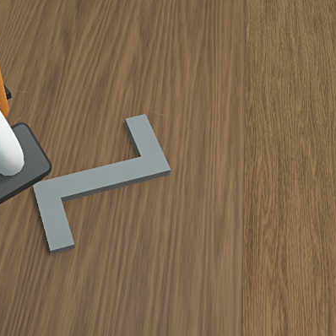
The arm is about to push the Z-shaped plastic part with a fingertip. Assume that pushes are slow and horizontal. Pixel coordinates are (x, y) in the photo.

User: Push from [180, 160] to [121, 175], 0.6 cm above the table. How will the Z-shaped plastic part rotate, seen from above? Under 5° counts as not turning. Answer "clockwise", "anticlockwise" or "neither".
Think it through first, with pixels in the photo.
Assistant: In the photo, it goes mostly left.
The center of mass is at [101, 179].
The push's line passes through the center of mass.
Pushing left, through the center of mass, slides it with almost no turn.
Answer: neither
